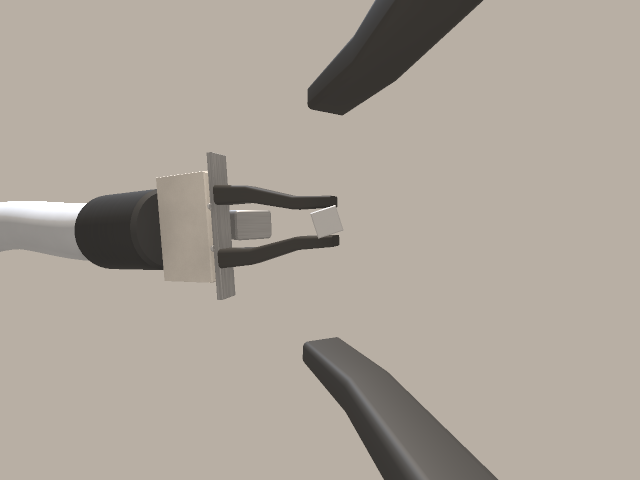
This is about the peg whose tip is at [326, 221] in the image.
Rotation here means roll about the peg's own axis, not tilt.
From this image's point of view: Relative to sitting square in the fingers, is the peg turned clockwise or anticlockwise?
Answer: anticlockwise
